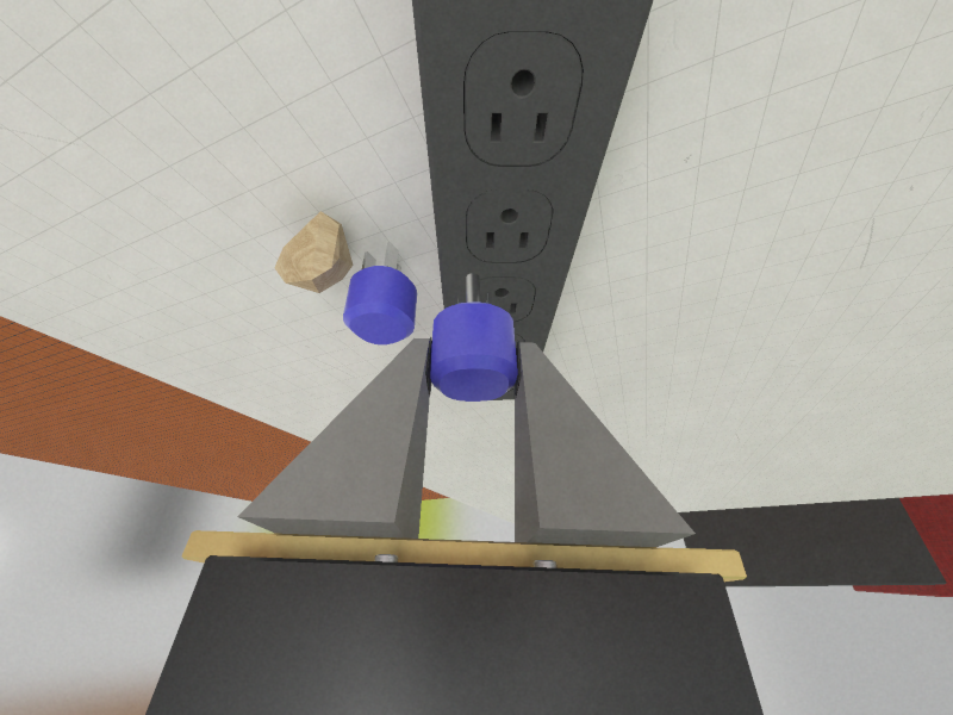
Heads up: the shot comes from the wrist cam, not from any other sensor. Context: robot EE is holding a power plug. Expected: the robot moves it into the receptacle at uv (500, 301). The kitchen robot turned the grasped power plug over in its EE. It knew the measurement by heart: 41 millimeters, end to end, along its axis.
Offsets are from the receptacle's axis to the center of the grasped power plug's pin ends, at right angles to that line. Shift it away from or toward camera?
Away
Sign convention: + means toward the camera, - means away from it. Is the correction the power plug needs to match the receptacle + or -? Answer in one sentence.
The correction is -.
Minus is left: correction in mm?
11 mm
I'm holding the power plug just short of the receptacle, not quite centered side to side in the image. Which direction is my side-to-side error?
Leftward.
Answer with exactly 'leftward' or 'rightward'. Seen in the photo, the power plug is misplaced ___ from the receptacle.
leftward
